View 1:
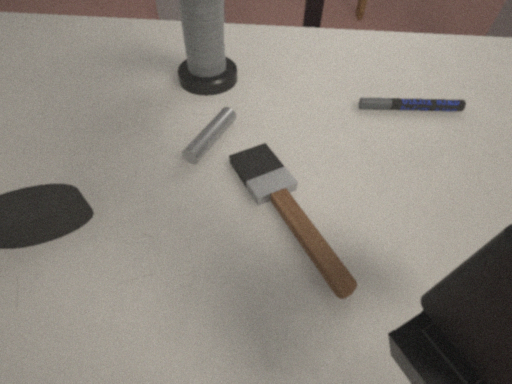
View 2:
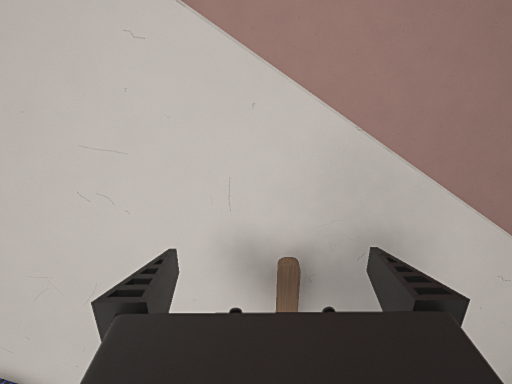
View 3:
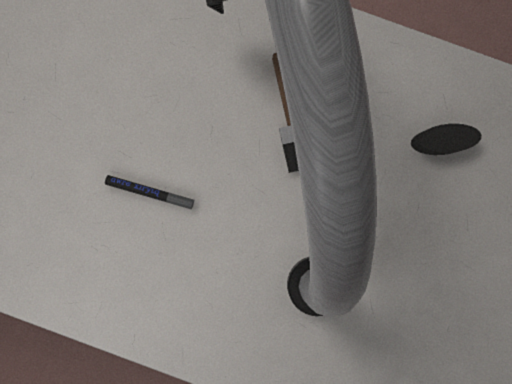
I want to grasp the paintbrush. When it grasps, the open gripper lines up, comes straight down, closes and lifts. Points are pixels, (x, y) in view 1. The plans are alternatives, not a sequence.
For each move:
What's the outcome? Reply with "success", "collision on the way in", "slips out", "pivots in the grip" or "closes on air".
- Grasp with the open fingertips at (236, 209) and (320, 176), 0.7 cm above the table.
success
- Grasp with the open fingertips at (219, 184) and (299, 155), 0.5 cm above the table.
success
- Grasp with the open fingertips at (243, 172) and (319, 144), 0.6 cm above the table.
collision on the way in
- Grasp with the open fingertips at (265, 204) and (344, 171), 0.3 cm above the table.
collision on the way in
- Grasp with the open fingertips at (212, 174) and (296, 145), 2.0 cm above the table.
closes on air
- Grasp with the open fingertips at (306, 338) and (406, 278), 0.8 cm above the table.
closes on air
